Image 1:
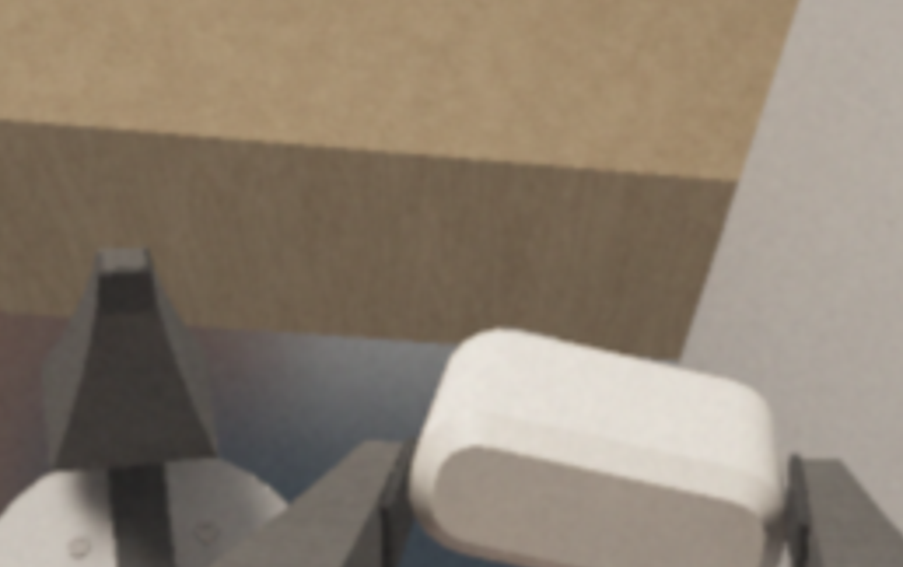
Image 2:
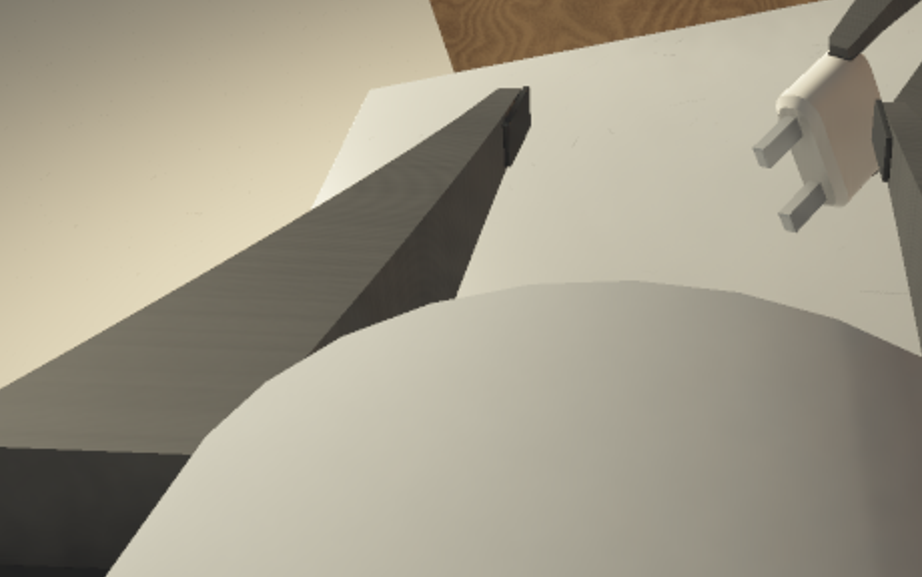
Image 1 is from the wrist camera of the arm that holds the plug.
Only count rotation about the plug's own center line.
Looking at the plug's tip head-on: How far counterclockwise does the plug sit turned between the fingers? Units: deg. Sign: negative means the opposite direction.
11
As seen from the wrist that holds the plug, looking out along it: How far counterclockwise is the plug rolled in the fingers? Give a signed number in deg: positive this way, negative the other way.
-11
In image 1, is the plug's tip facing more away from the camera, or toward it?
Away
